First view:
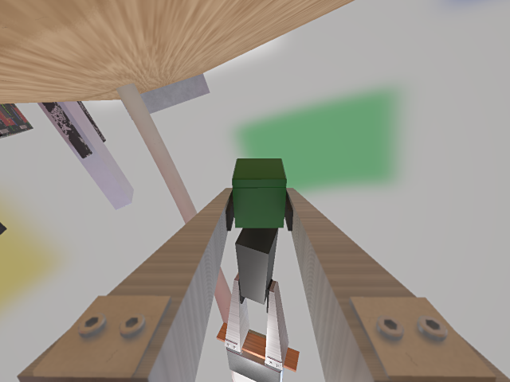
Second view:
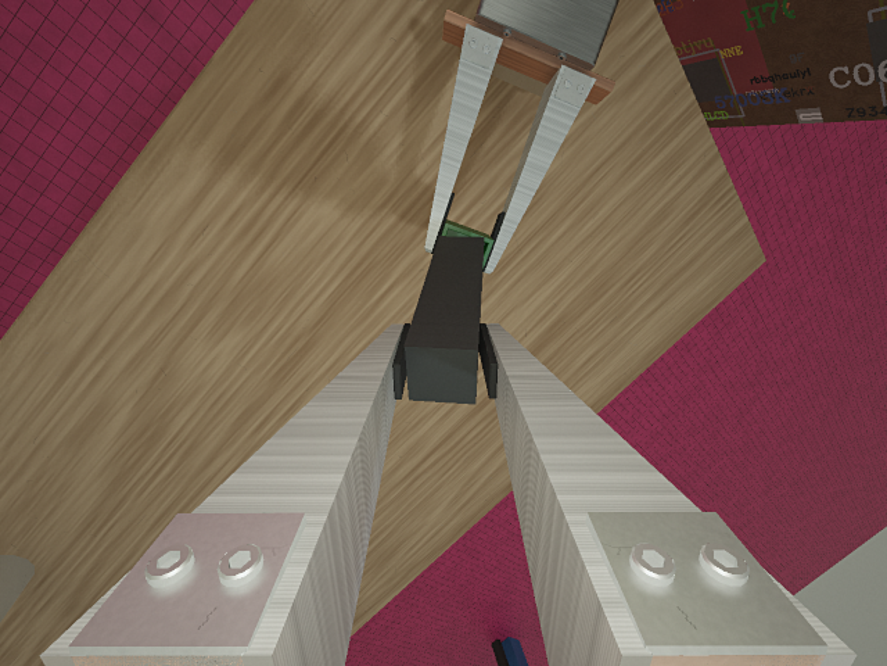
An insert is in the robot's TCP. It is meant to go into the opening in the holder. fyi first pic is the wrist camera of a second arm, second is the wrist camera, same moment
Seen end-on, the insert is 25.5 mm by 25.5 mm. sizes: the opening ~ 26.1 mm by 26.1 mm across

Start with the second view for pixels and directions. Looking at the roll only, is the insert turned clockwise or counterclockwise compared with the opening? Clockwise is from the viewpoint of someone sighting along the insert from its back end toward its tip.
counterclockwise
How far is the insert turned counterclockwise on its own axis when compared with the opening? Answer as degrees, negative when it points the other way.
20
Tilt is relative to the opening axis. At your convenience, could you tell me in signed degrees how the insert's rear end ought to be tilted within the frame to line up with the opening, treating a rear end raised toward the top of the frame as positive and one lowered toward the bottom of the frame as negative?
+14°
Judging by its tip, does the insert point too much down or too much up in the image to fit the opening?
up
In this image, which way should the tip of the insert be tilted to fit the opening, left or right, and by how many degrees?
Left, 6 degrees
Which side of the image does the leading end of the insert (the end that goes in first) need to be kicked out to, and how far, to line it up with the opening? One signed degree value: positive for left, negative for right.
6°
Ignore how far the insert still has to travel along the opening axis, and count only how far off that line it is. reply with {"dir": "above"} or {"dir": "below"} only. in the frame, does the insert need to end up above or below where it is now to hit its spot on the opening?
{"dir": "below"}
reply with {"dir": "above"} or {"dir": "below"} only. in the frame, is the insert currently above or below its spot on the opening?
{"dir": "above"}
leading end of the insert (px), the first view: [257, 234]
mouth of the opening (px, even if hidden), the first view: [259, 213]
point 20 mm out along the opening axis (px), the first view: [259, 235]
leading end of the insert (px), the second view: [461, 257]
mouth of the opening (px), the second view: [461, 256]
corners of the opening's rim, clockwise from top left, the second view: [448, 228], [488, 243], [473, 282], [434, 269]
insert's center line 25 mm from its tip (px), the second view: [458, 277]
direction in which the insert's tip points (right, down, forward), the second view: [0.11, -0.57, 0.82]
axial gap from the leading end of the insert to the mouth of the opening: 17.7 mm
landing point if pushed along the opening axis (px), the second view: [460, 253]
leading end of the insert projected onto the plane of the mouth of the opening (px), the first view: [257, 215]
